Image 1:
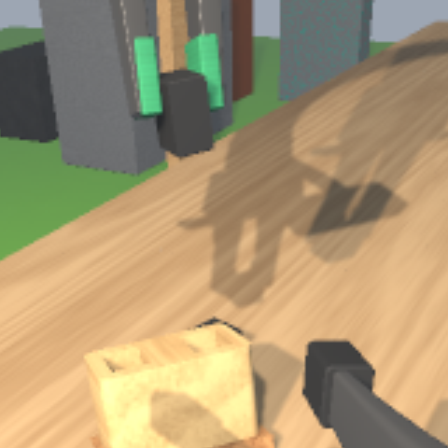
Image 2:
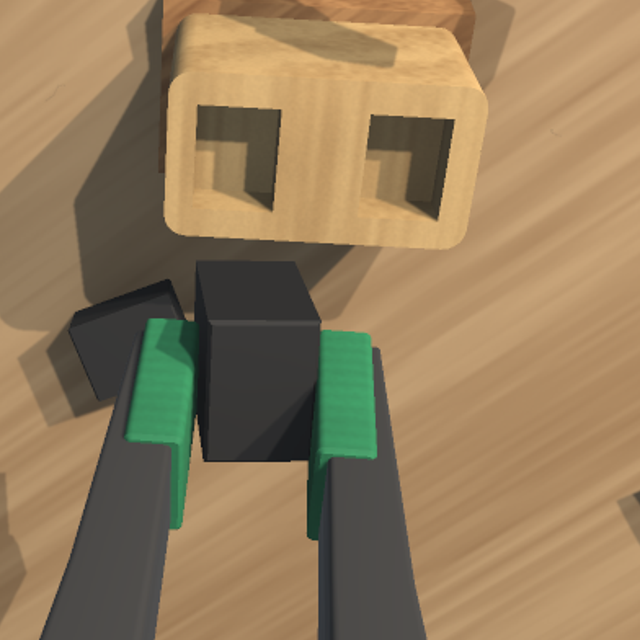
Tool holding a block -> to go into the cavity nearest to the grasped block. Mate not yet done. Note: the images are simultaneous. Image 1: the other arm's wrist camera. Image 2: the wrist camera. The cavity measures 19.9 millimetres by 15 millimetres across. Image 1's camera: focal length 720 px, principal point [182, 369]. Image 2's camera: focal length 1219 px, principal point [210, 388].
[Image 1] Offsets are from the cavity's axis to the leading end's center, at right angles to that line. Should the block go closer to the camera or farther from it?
Farther

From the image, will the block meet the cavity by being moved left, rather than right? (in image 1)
Yes

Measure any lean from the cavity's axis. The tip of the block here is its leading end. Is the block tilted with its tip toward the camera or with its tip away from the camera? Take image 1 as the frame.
It's tilted 11° with its tip away from the camera.

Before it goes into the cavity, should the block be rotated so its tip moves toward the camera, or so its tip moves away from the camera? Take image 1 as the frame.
It should be rotated so its tip moves toward the camera.

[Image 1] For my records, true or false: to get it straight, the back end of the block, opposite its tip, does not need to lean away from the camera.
False
